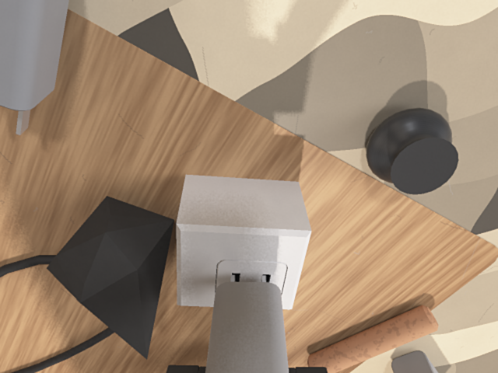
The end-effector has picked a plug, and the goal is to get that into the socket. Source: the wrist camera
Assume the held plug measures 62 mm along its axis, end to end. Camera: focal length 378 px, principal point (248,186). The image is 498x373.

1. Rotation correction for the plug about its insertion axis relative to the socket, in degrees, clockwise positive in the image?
+4.9
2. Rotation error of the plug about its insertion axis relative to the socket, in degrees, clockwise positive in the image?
-4.9
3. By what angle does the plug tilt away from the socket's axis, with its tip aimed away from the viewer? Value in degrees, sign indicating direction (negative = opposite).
6.9
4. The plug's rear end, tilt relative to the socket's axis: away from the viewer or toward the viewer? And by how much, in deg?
toward, 6.9 degrees
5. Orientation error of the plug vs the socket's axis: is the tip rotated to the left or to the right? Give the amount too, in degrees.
right, 2.1 degrees
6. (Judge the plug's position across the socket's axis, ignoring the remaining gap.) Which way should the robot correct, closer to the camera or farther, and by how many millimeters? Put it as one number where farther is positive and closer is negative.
+0.9 mm
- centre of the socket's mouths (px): (250,280)
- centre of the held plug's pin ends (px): (248,280)
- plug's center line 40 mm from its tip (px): (247,365)
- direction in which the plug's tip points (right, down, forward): [0.01, -0.46, 0.89]
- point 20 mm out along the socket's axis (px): (252,321)
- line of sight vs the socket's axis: 48.2 degrees
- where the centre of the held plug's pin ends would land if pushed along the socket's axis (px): (248,279)
